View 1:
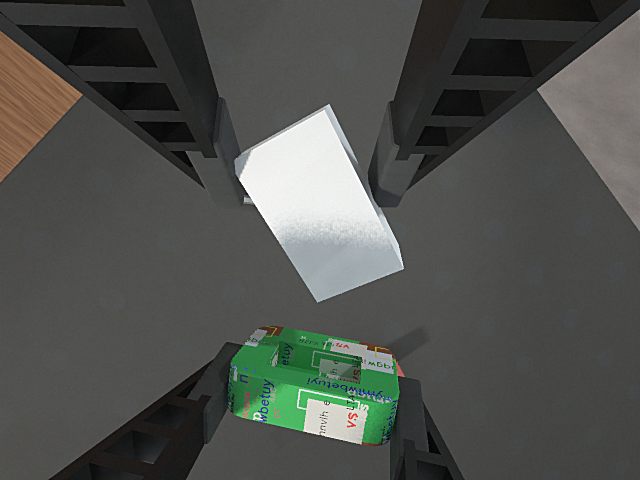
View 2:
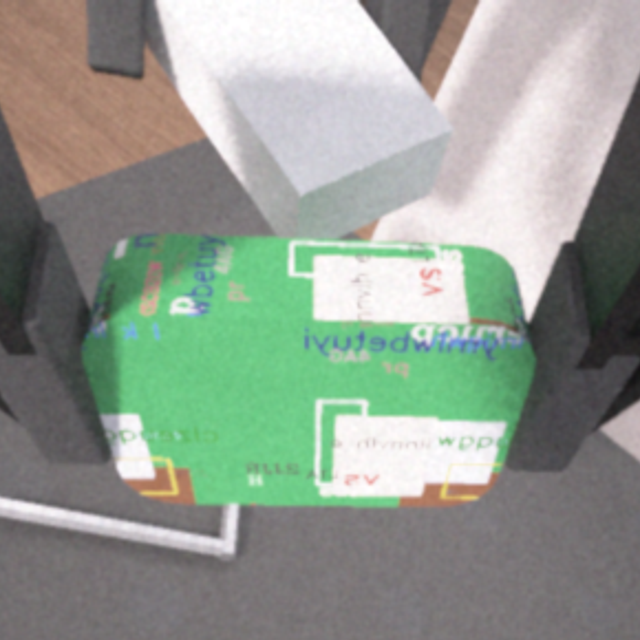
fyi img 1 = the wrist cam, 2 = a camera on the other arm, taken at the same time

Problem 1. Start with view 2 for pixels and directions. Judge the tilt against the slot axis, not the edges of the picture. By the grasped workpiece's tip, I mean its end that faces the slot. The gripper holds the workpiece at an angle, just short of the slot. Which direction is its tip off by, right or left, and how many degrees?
Right, 32 degrees
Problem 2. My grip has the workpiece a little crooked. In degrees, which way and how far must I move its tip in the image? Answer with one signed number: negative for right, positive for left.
32°
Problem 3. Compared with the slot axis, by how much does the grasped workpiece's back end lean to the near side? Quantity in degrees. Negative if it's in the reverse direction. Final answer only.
22
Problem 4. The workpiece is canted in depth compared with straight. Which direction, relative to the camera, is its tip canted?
Away from the camera
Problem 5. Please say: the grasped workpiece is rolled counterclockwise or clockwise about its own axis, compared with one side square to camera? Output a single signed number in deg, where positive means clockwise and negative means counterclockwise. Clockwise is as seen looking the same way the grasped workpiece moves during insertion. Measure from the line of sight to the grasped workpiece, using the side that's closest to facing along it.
-31
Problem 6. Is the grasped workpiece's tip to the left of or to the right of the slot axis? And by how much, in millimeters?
11 mm right
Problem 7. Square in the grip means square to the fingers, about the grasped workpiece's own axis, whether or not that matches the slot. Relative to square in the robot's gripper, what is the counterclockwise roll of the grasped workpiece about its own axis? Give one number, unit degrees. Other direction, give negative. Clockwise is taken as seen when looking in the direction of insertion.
-9
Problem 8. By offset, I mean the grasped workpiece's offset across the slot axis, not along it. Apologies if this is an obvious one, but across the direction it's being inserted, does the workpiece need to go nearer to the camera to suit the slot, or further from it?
nearer
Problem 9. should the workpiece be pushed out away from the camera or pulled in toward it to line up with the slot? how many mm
pulled in toward the camera, 1 mm
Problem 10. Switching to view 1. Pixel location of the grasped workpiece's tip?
x=359, y=272
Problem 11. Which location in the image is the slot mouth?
x=316, y=360
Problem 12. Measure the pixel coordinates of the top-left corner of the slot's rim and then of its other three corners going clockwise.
x=279, y=340, x=362, y=357, x=359, y=384, x=265, y=364
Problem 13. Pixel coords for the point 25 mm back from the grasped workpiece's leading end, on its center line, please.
x=325, y=213
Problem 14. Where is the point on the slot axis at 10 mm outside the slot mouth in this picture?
x=319, y=335
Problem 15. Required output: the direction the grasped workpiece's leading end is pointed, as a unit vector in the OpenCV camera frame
[0.47, 0.81, 0.34]
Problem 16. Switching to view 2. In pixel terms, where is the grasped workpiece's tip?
x=371, y=195
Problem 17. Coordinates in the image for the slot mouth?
x=309, y=332
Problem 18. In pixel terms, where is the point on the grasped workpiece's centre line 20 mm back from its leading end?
x=311, y=112
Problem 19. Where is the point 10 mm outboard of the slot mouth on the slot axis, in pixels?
x=310, y=288
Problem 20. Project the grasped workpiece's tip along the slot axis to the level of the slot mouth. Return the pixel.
x=379, y=335
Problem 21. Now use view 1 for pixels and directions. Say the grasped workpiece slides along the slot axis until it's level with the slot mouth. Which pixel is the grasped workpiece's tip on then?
x=344, y=366
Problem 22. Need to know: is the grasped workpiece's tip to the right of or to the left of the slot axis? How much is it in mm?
11 mm right
